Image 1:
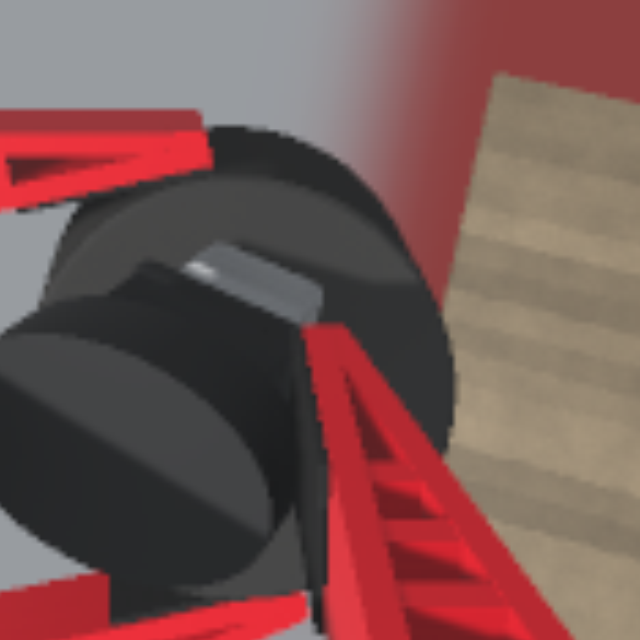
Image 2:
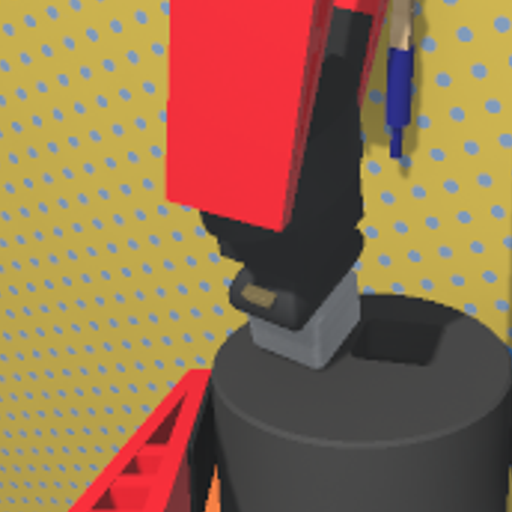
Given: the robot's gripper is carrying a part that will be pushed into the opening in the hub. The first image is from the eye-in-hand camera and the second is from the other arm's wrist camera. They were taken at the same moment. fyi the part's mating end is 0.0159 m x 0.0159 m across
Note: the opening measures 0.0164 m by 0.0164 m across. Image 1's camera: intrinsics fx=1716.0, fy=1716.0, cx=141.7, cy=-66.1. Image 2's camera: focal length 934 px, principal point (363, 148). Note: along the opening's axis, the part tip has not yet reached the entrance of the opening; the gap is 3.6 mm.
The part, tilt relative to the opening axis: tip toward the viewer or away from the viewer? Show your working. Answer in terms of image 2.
If it were straight, the part would be seen about 62° from end-on
It's seen about 44° from end-on
Its tail end leans 62 - 44 = 18° toward the viewer, so its tip points away from the viewer
Final answer: away
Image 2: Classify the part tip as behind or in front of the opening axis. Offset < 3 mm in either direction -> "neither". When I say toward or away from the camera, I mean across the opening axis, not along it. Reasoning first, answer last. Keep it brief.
Image 2: tip at (307, 329), opening at (399, 341)
Image 1: tip at (251, 317), opening at (292, 437)
Let g be the gap along the axis, d the offset away from image 2's camera, and s the offset to the right in image 2
s ≈ -17.6 mm
In image 2 it looks 1.9 mm out along the axis: 0.88 g + 0.48 d + 0.03 s = 1.9
In image 1 it looks -2.4 mm across the axis (right is positive): 1.0 d + 0.05 s = -2.4
Solving: g = 3.6 mm, d = -1.5 mm
Final answer: neither
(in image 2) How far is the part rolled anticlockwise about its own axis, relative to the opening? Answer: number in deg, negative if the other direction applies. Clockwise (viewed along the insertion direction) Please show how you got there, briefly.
Across its tip, its midline runs from (275, 317) to (341, 343)
Matched to the opening, that would run from (270, 325) to (346, 334)
So it's rolled about 17° clockwise
Final answer: -17
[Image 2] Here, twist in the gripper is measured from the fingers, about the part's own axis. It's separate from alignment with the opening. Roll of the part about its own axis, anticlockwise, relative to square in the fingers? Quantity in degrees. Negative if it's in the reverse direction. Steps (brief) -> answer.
Across its tip, its midline runs from (275, 317) to (341, 343)
Square in the fingers, that would run from (269, 326) to (346, 333)
So it's rolled about 19° clockwise
Final answer: -19
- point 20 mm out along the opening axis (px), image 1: (303, 498)
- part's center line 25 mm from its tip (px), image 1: (188, 378)
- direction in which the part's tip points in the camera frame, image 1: [0.35, -0.07, 0.94]
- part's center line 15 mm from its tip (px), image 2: (299, 272)
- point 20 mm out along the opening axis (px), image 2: (400, 245)
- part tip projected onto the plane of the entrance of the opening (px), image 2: (308, 346)
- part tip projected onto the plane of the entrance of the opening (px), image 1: (250, 309)
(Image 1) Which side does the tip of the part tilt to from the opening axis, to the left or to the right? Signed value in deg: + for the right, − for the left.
19
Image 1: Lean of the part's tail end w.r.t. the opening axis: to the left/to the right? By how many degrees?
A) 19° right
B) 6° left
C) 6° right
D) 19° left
D
